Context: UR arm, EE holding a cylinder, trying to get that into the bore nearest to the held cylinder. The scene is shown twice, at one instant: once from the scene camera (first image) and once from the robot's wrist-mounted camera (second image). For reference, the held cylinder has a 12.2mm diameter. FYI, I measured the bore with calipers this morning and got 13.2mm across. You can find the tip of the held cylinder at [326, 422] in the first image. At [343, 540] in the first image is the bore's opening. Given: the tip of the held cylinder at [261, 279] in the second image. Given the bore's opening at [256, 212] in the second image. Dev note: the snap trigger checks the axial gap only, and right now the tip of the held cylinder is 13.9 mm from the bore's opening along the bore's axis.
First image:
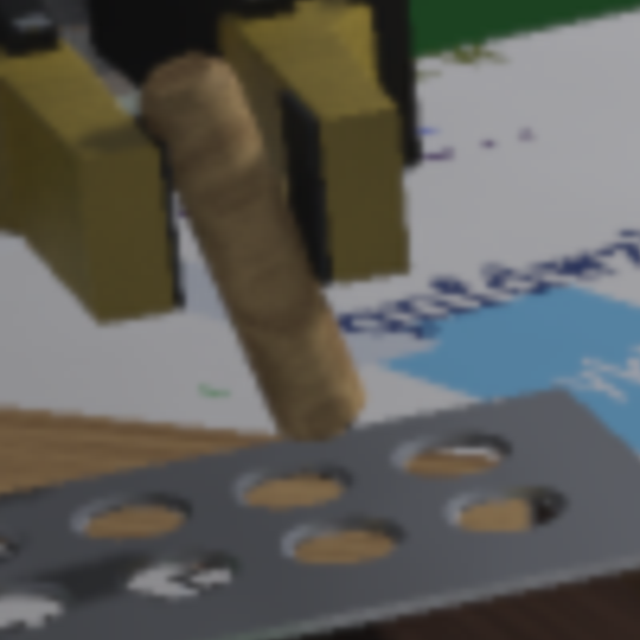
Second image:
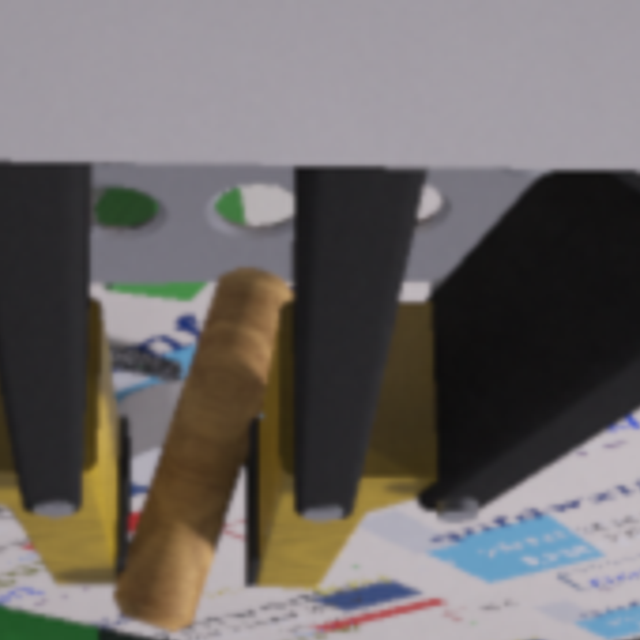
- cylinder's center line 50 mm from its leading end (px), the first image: [189, 98]
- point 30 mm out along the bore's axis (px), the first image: [322, 315]
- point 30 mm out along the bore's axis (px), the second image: [256, 394]
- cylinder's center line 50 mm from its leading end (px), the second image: [155, 600]
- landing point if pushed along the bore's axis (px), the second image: [261, 194]
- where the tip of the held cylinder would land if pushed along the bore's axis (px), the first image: [335, 525]
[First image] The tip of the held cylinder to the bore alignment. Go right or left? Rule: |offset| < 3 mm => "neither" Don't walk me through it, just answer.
neither
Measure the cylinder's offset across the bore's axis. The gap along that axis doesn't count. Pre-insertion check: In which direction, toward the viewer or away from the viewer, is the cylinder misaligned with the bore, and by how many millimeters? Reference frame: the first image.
Away from the viewer, 5.3 mm
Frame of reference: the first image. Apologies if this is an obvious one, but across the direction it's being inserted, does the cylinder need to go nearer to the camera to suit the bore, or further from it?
nearer
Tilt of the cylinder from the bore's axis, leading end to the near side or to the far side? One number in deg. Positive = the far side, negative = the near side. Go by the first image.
13
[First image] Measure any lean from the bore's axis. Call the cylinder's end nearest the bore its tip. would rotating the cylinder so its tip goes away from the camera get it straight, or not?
no
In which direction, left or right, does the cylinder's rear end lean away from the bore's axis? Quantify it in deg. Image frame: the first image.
left, 15°
